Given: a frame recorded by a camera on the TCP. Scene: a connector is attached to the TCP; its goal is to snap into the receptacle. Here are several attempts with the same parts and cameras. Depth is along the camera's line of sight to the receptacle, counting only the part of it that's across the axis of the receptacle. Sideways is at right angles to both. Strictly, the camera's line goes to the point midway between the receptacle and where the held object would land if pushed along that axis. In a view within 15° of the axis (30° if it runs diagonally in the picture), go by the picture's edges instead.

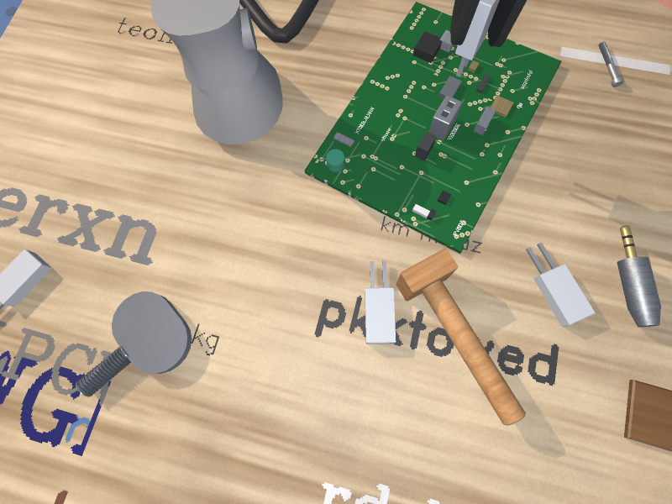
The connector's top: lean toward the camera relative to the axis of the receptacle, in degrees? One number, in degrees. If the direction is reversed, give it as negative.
0

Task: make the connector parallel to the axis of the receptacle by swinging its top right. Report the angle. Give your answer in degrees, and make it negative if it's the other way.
0

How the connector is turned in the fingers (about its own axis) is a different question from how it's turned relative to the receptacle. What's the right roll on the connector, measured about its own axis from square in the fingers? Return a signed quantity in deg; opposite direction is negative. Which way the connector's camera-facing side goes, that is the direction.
-27

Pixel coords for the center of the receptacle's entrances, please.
[448, 109]

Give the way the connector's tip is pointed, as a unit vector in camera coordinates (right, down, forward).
[0.04, 0.28, 0.96]

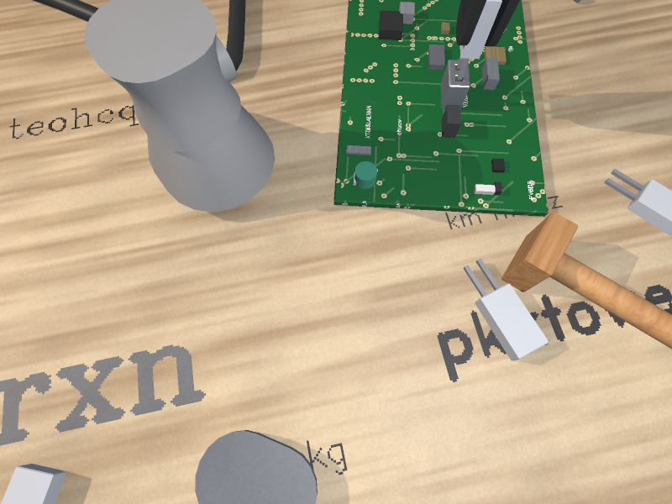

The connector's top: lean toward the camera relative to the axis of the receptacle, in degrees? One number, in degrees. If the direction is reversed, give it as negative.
0

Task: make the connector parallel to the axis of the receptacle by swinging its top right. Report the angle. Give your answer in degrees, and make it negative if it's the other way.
0

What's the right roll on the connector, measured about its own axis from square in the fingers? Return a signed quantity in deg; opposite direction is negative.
0

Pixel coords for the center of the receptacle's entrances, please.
[459, 72]

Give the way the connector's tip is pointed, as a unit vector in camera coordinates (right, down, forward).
[0.01, 0.34, 0.94]

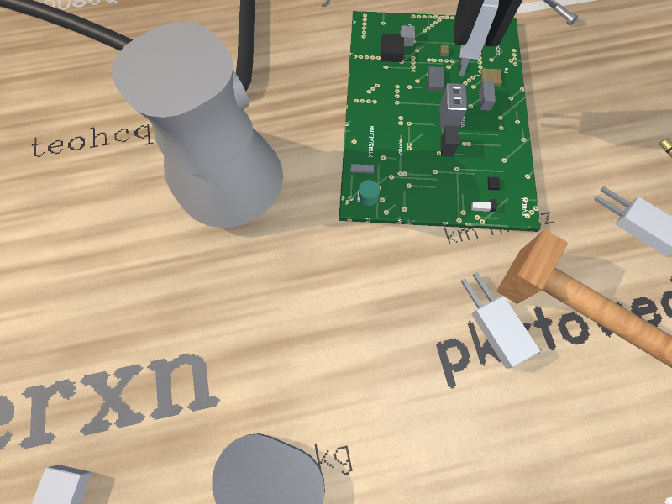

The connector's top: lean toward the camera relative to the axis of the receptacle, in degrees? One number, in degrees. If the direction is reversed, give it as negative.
6

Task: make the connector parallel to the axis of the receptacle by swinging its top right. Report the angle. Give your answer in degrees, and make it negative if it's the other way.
1

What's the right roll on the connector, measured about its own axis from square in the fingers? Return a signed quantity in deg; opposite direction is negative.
-7

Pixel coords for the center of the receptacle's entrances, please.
[457, 95]

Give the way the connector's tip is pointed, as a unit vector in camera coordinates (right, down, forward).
[0.05, 0.26, 0.96]

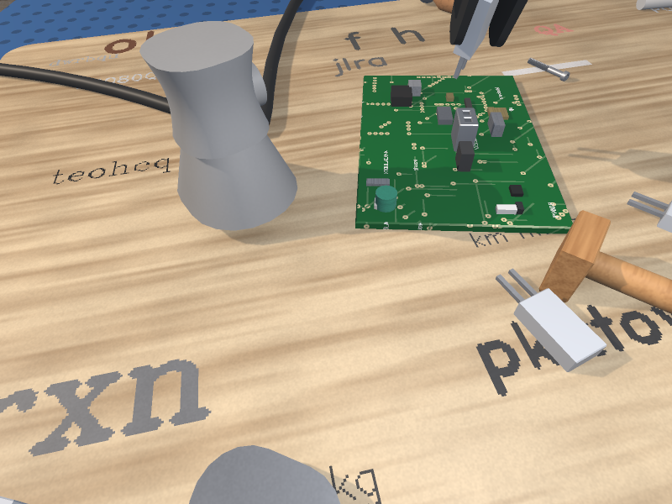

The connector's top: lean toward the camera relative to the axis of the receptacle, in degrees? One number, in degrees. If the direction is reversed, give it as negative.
18

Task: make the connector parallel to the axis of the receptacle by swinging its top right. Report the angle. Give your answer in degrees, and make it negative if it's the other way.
-7

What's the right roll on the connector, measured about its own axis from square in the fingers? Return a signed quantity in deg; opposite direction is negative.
-29

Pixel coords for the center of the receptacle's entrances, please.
[467, 115]

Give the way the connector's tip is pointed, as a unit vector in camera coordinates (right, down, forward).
[0.01, 0.34, 0.94]

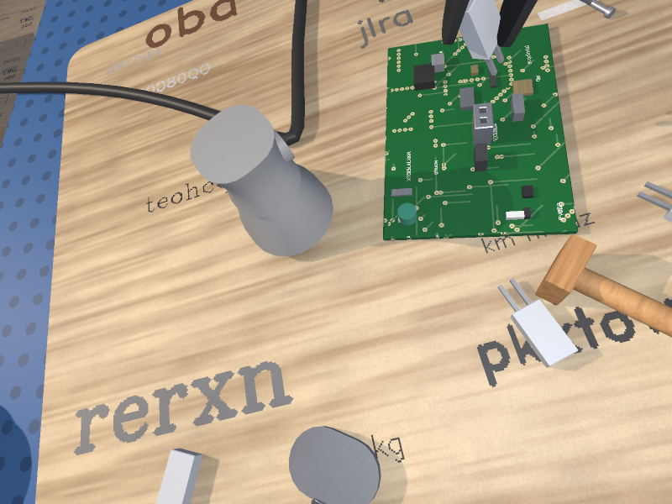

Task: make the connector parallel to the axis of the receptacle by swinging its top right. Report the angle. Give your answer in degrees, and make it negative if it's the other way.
20

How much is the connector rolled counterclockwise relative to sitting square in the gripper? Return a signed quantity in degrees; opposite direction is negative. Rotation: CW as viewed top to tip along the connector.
-31

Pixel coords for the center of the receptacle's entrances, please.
[483, 115]

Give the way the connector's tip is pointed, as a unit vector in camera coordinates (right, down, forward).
[0.57, 0.30, 0.77]
